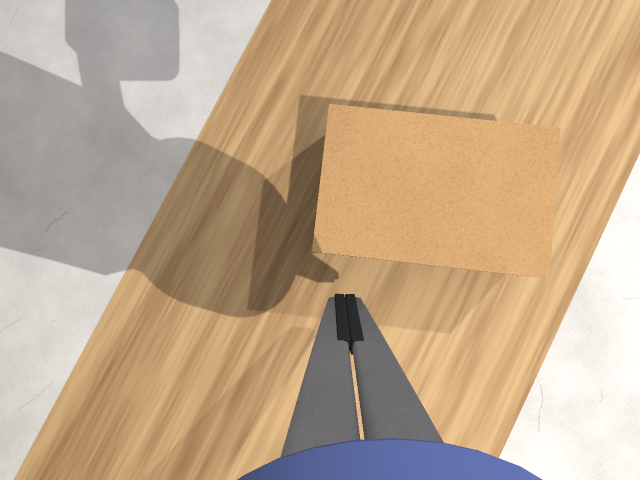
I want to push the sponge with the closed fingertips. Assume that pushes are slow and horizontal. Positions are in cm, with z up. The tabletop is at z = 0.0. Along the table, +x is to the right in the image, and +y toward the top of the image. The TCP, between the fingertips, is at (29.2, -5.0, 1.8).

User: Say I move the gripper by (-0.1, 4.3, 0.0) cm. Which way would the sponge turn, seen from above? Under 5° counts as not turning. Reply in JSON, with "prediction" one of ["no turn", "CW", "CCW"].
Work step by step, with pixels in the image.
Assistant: The push goes from (344, 299) to (342, 213).
In the image, it goes mostly up.
The center of mass is at (424, 196).
The push's line passes left of the center of mass.
Pushing up, left of the center of mass, turns it clockwise.
Answer: {"prediction": "CW"}
